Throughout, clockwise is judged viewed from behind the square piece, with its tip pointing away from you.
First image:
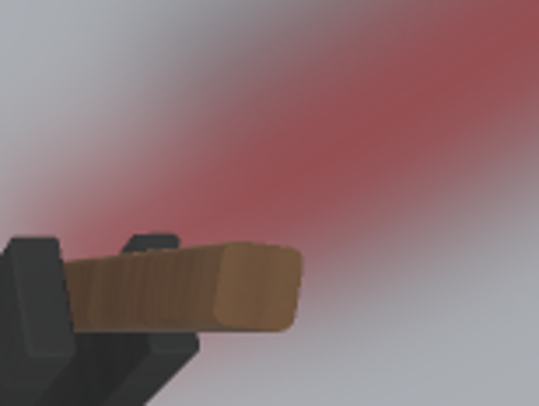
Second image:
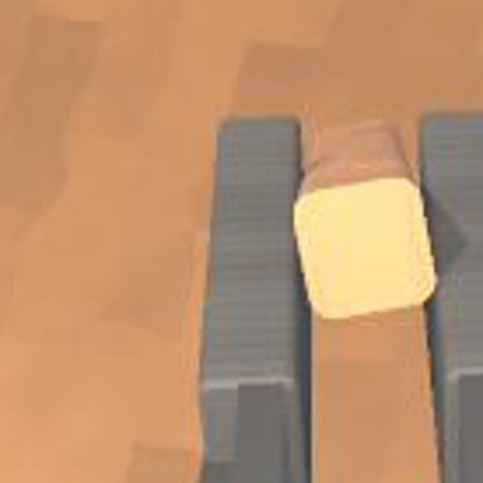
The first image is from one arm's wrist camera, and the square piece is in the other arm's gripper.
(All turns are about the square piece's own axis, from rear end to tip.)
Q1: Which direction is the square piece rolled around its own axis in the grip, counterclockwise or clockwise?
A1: Counterclockwise

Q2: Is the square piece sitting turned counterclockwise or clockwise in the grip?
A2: Counterclockwise
